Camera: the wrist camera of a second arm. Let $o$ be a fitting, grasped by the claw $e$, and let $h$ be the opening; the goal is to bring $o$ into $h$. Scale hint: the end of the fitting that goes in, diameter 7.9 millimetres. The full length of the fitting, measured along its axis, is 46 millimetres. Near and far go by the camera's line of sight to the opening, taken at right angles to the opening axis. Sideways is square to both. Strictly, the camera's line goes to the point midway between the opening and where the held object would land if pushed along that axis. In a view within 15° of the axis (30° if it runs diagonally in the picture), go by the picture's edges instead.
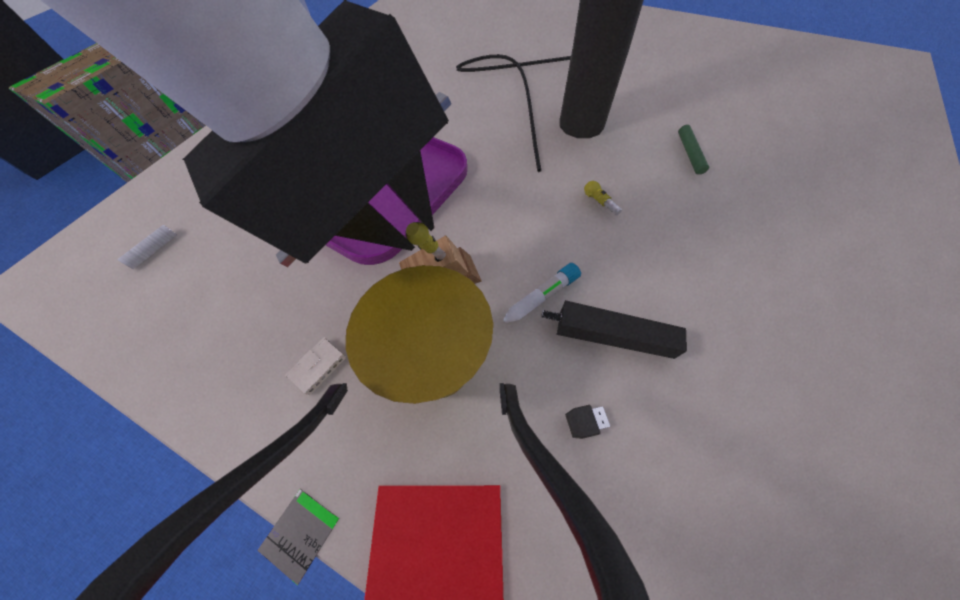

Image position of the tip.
[441, 255]

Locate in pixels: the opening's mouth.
[439, 256]

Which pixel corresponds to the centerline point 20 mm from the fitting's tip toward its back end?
[429, 245]

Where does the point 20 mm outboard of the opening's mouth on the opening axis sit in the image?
[427, 245]

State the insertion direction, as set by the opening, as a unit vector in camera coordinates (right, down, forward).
[0.35, 0.34, 0.87]

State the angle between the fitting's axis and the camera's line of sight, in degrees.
36

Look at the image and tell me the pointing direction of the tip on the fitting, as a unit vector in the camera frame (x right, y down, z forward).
[0.34, 0.30, 0.89]

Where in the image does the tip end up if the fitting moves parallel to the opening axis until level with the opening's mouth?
[442, 256]

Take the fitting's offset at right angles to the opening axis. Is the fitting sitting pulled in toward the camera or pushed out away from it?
Pulled in toward the camera, 1.9 mm.

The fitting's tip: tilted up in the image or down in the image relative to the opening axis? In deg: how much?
1° up

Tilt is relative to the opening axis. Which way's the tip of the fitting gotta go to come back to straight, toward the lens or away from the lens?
Toward

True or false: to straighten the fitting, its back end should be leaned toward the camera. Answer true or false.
false
